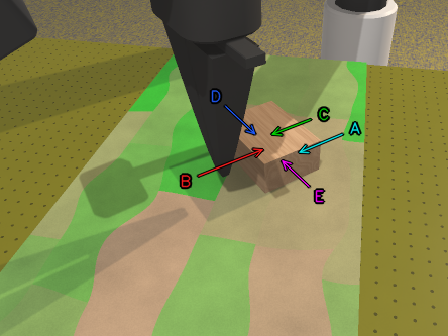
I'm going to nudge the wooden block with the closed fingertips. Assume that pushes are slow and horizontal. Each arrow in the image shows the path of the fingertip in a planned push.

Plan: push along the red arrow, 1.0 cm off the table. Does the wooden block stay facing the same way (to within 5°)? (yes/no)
yes
